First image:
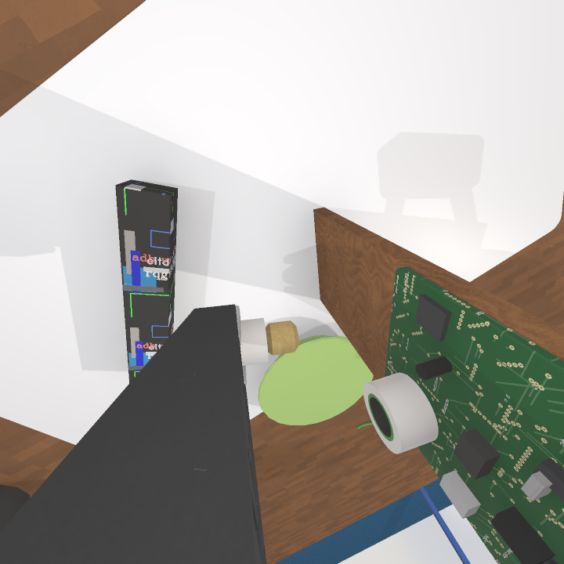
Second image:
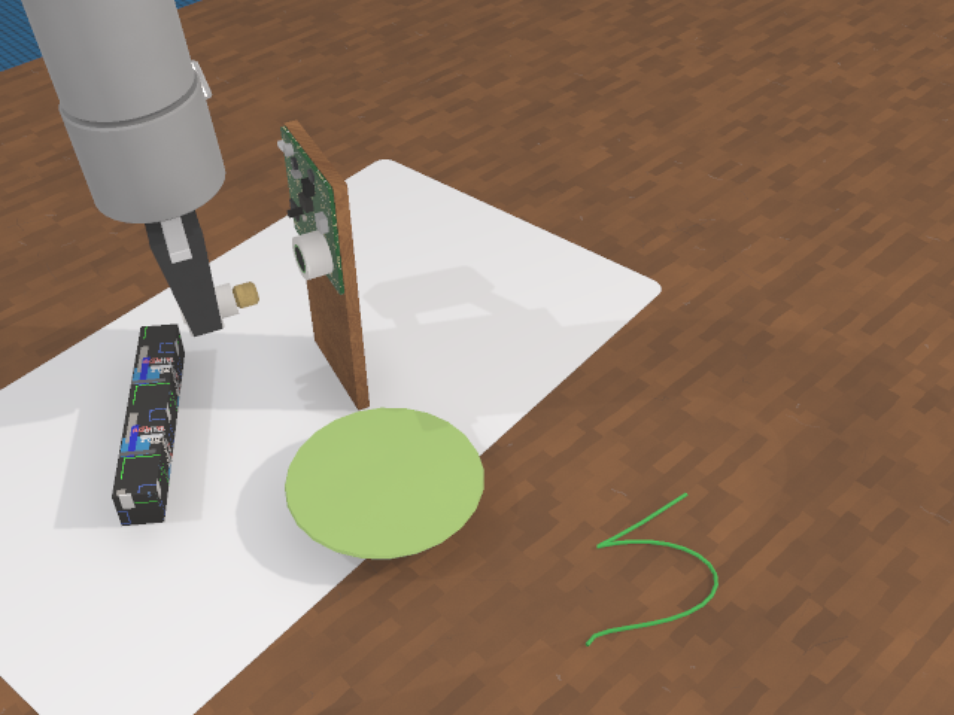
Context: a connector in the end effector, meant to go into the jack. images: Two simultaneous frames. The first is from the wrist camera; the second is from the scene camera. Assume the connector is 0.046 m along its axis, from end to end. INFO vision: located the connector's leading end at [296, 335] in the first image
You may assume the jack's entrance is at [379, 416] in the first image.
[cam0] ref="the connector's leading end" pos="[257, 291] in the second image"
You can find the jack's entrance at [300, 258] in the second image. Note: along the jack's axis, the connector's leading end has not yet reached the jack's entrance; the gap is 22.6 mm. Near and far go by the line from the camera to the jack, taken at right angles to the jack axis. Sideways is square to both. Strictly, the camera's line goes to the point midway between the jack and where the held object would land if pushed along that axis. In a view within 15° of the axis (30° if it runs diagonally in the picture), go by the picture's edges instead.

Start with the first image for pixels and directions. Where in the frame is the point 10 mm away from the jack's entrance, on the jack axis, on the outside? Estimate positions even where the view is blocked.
[356, 424]
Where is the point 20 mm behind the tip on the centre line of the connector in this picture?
[252, 341]
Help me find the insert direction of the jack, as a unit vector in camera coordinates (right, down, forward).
[0.96, -0.24, 0.14]
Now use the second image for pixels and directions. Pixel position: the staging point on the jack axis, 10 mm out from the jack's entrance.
[283, 263]
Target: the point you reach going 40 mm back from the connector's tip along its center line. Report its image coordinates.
[191, 310]
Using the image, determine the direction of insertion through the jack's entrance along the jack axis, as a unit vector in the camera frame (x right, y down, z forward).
[0.89, -0.31, 0.34]
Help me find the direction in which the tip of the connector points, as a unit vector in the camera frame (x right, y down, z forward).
[0.93, -0.29, 0.20]
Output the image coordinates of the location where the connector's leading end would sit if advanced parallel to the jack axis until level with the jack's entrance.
[292, 280]
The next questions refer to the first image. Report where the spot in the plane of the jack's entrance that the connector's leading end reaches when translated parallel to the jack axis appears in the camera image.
[342, 322]
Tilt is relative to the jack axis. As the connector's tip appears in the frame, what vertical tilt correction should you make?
Tip tilted up
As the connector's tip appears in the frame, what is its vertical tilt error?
Tip tilted down
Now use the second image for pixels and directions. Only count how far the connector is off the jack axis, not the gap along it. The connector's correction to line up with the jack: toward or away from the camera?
Toward
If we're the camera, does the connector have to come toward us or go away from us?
toward us
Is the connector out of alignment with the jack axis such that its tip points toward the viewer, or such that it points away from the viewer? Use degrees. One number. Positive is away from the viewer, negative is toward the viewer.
-8
